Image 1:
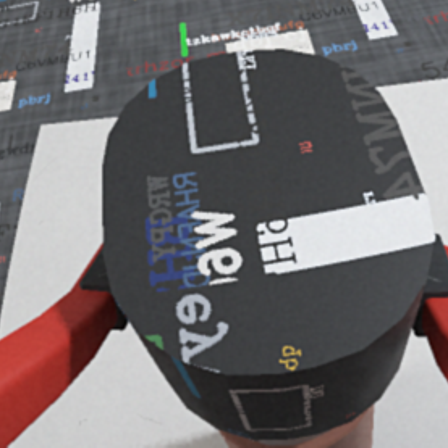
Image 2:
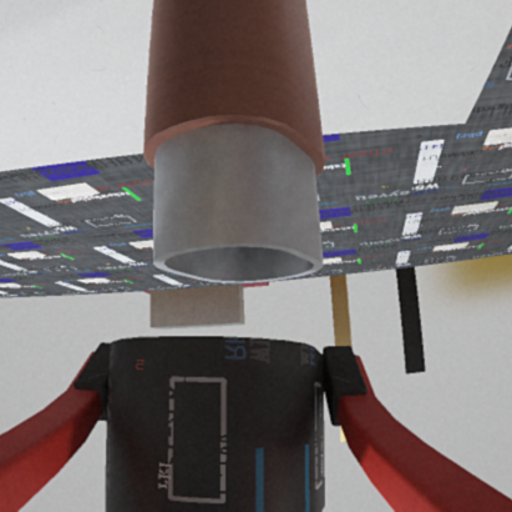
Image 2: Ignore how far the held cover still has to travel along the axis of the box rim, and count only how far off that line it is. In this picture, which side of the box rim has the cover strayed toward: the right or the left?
It has strayed toward the left.
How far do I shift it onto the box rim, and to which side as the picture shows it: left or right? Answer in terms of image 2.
4.8 mm to the right
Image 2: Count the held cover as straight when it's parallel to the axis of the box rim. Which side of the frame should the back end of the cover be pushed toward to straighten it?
Right
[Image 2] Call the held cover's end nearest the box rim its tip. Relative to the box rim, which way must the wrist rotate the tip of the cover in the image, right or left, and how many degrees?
Left, 3 degrees
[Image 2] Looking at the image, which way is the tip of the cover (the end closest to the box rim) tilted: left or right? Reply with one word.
right
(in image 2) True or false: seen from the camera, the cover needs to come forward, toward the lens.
False
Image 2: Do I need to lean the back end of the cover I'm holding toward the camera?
No.
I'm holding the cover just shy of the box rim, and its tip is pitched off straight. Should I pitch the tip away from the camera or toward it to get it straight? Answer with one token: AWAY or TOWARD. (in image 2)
TOWARD
